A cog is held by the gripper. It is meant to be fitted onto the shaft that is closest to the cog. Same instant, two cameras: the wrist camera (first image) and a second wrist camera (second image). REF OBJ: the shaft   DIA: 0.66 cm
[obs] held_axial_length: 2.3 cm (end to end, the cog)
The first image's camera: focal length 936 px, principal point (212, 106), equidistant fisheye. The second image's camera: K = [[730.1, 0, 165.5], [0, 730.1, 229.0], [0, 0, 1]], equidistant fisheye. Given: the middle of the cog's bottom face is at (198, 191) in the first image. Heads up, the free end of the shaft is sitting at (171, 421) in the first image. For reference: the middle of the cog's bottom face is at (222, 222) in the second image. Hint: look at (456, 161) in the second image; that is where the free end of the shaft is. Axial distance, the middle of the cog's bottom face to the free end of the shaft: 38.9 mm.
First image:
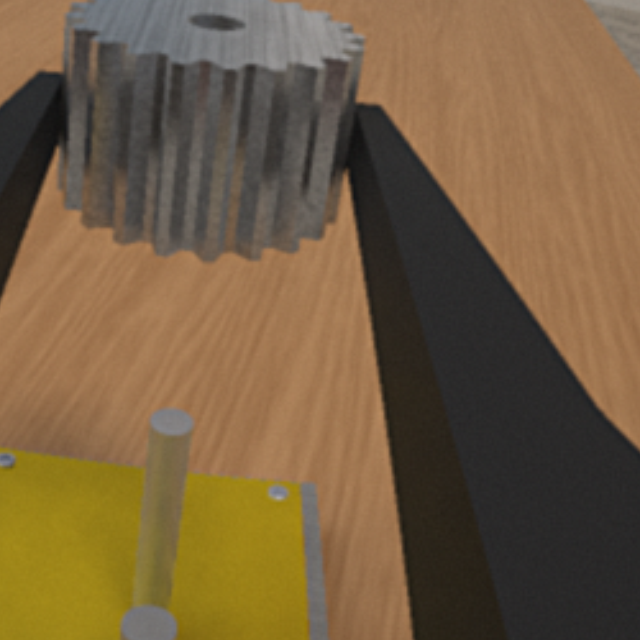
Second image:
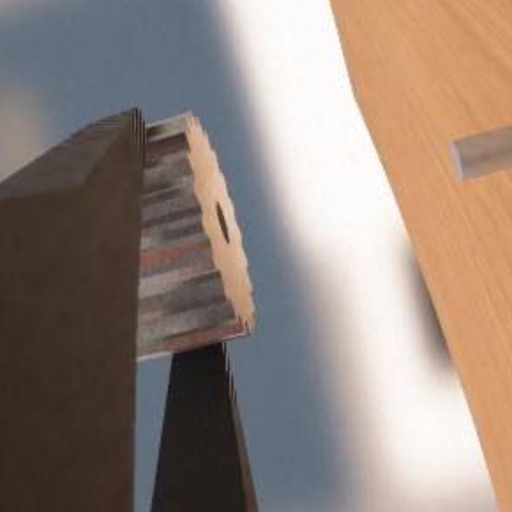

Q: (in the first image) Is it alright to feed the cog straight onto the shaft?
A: Yes. It's lined up and straight, so push it straight on.
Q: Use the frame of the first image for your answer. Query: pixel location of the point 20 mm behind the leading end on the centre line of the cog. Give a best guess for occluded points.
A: (213, 47)
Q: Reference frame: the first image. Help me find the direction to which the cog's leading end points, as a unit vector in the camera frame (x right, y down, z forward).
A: [-0.10, 0.93, 0.34]
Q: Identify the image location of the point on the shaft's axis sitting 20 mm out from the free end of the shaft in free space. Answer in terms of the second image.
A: (336, 193)
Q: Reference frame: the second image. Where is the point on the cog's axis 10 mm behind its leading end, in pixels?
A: (164, 238)
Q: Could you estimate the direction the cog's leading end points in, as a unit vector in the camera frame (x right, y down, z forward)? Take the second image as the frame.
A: [0.94, -0.26, -0.22]
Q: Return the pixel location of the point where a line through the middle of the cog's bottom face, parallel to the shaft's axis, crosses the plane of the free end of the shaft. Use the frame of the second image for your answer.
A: (455, 160)
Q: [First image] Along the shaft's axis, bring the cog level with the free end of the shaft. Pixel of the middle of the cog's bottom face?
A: (172, 420)
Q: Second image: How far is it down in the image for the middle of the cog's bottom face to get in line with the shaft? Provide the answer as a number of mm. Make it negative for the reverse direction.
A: 0.1
